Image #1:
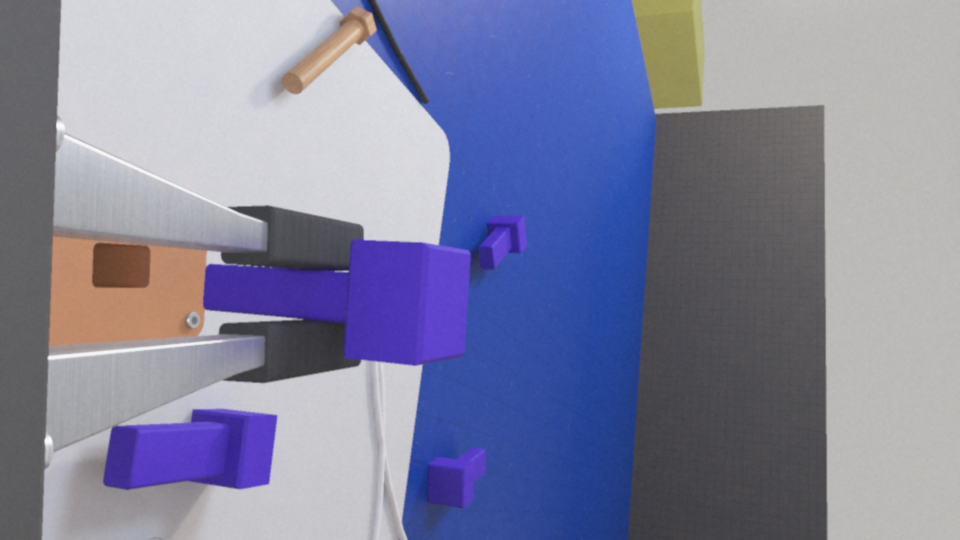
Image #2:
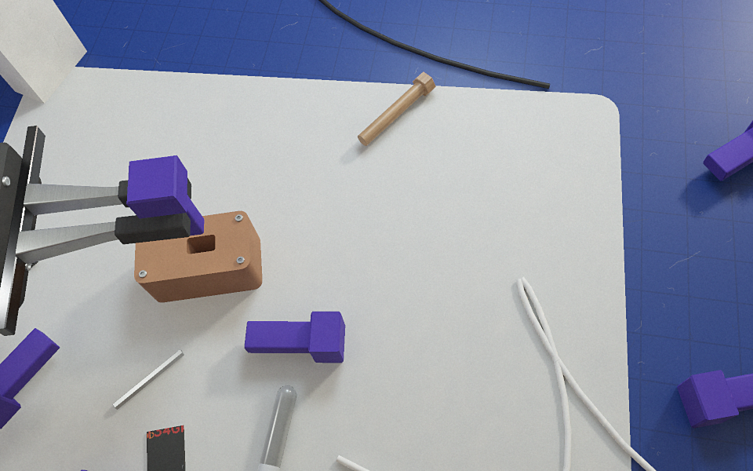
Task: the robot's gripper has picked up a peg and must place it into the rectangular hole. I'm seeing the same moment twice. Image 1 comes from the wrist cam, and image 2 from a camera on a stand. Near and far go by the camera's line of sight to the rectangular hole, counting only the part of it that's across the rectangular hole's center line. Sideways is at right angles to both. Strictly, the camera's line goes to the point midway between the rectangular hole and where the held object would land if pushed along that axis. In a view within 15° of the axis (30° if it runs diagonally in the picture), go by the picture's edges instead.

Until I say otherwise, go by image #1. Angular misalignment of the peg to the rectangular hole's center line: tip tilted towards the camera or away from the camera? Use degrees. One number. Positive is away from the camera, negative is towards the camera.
0
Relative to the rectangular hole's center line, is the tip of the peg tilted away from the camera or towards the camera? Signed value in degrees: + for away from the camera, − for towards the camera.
0
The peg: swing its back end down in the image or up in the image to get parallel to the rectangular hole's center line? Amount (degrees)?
2° up
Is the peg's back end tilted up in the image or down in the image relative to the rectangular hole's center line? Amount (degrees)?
2° down
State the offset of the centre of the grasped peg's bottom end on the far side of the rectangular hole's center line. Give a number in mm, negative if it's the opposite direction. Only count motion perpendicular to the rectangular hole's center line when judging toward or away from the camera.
2.7
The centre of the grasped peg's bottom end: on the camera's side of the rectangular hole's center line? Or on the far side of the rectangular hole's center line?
Far side
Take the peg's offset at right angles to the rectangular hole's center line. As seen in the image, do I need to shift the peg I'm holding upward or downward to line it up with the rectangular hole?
upward
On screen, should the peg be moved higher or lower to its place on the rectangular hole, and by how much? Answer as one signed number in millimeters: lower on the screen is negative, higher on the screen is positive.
+4.3 mm
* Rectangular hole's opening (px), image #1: [122, 266]
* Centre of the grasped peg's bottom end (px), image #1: [228, 287]
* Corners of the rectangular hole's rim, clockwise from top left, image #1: [93, 242], [150, 245], [149, 287], [91, 288]
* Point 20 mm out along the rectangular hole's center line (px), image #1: [186, 267]
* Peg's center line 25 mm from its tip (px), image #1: [318, 294]
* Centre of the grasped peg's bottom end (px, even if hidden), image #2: [189, 227]
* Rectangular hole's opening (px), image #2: [201, 244]
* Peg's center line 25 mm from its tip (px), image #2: [173, 207]
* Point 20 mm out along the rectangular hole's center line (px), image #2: [190, 229]
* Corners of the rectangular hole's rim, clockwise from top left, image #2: [186, 238], [215, 234], [215, 250], [186, 254]
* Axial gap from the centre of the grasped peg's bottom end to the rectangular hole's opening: 30.3 mm
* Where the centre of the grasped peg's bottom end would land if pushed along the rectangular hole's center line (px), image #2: [205, 250]
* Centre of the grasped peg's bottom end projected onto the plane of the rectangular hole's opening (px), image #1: [130, 283]
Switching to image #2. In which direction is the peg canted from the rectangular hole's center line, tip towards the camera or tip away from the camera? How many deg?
1° away
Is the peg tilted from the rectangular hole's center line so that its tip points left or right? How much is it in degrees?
1° right
